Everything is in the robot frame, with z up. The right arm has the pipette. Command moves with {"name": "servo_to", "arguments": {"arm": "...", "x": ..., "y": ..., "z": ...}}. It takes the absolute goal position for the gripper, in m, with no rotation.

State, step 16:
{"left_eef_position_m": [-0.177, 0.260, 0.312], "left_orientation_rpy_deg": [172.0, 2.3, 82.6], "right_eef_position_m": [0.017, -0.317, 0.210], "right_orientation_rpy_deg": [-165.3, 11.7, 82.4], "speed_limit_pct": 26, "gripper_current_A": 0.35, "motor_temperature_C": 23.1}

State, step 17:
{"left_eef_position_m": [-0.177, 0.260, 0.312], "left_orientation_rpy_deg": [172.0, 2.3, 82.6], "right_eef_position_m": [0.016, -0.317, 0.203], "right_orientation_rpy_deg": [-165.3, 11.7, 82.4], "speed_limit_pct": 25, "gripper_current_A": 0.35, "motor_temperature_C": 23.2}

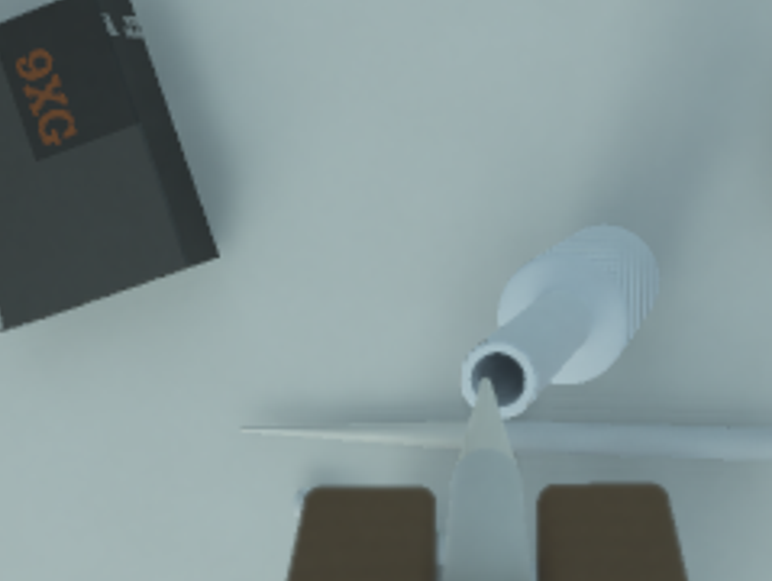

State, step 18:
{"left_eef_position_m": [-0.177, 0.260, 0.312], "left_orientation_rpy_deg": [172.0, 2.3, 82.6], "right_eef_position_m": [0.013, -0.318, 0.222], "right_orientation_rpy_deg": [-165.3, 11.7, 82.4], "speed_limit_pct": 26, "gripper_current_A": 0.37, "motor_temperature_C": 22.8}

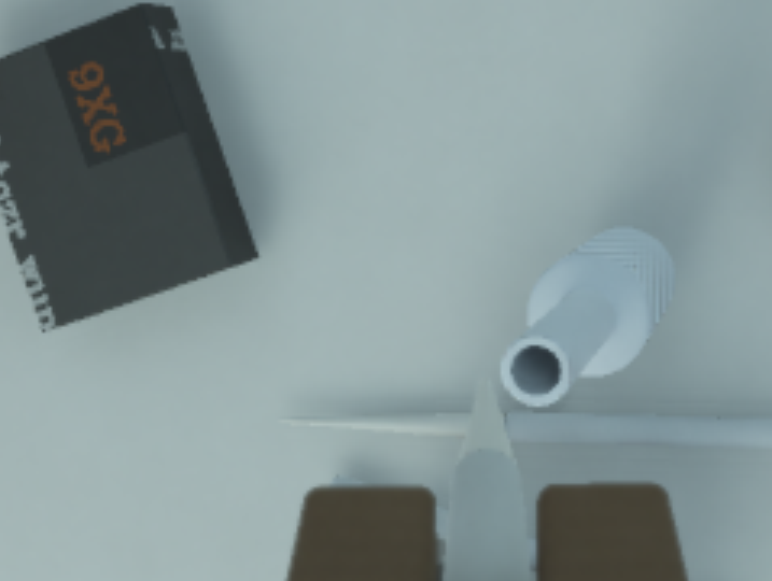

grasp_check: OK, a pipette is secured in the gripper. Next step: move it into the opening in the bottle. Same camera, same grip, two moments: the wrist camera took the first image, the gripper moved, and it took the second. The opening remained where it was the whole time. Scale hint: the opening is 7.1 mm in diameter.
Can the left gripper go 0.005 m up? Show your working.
Now at [-0.177, 0.260, 0.312]
Move by [0.000, 0.000, 0.005]
x: -0.177 + 0.000 = -0.177
y: 0.260 + 0.000 = 0.260
z: 0.312 + 0.005 = 0.317
Answer: {"name": "servo_to", "arguments": {"arm": "left", "x": -0.177, "y": 0.260, "z": 0.317}}
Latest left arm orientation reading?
[172.0, 2.3, 82.6]
